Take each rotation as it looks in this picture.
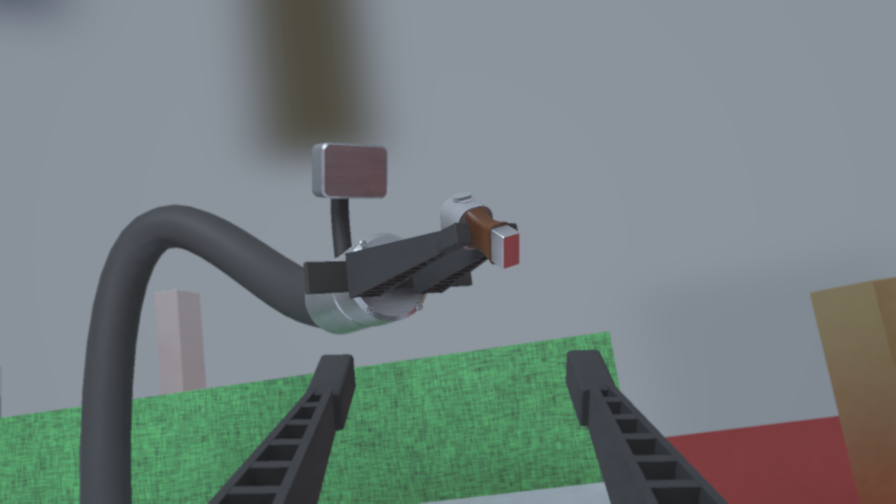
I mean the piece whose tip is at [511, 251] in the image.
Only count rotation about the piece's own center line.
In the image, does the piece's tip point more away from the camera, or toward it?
Toward

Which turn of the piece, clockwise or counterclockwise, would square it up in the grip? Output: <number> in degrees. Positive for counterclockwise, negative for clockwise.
-15

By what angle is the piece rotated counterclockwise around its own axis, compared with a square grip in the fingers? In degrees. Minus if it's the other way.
15
